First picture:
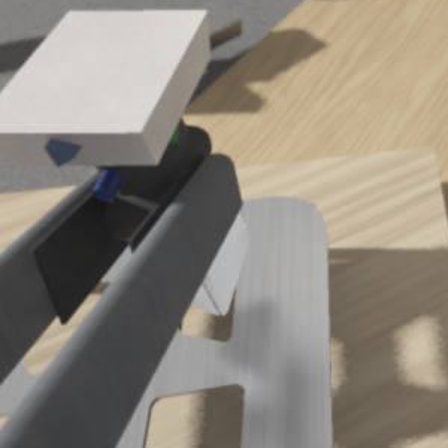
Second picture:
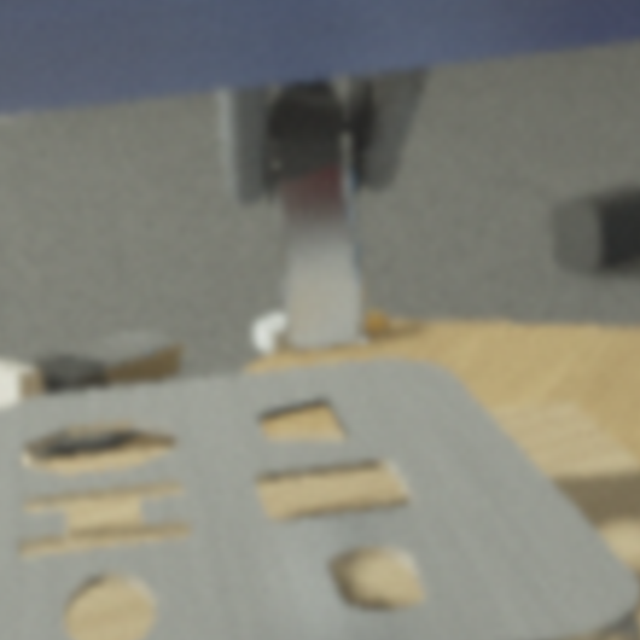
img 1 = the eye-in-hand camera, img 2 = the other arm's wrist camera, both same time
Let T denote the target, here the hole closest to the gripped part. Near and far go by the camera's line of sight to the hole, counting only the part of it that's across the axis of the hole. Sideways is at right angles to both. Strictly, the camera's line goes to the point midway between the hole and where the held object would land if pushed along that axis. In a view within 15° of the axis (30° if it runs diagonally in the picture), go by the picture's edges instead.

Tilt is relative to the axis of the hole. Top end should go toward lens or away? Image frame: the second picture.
toward
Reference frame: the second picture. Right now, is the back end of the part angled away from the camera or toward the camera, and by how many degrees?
Away from the camera, 2.1 degrees
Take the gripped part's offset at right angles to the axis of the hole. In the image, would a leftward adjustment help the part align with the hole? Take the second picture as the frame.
Yes
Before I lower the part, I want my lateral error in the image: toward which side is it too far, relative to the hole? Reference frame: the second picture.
The right.
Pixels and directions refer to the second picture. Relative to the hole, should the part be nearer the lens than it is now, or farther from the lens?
Farther
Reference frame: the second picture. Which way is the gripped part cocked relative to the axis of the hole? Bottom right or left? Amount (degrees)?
1.3° right
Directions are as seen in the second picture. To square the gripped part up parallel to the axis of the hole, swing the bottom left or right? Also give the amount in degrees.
1.3° left
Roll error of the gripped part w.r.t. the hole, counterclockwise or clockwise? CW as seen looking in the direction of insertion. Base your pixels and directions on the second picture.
Clockwise
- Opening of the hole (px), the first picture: [208, 303]
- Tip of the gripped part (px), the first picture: [213, 274]
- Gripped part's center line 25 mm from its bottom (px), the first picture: [178, 210]
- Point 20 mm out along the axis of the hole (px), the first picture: [184, 262]
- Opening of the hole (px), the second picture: [300, 421]
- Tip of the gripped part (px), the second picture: [328, 331]
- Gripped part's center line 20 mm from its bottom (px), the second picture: [317, 216]
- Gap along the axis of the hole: 16.1 mm
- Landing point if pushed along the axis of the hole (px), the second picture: [335, 421]
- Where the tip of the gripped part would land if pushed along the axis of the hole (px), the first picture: [230, 306]
